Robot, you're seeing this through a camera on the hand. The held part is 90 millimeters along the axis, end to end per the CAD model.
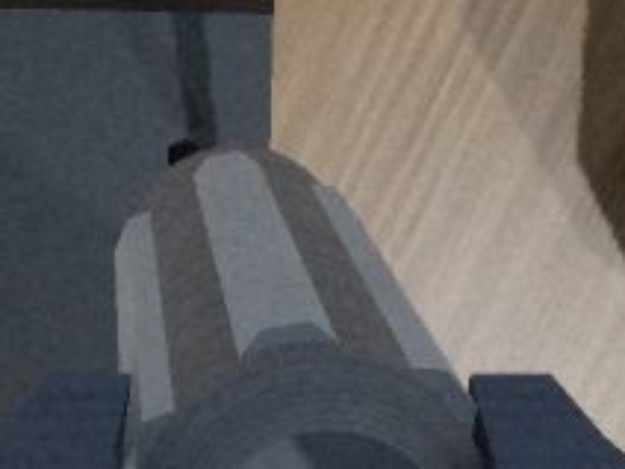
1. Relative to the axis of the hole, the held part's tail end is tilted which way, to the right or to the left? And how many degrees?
Right, 5°
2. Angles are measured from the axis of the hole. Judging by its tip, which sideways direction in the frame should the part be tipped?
Right
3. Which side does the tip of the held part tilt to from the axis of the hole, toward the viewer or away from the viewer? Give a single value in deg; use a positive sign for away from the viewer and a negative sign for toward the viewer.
7
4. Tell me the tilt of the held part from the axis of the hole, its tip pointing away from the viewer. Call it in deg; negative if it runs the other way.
7
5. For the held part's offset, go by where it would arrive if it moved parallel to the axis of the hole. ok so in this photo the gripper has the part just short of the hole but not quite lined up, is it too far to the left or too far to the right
too far to the right
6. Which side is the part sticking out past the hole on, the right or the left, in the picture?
right
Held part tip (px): (206, 159)
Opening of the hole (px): (184, 156)
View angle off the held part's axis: 13°
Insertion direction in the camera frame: [0.00, -0.25, 0.97]
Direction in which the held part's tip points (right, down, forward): [-0.11, -0.14, 0.98]
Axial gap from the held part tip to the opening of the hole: 2.6 mm
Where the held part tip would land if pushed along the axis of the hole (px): (207, 151)
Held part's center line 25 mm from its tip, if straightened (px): (194, 251)
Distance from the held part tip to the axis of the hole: 2.6 mm
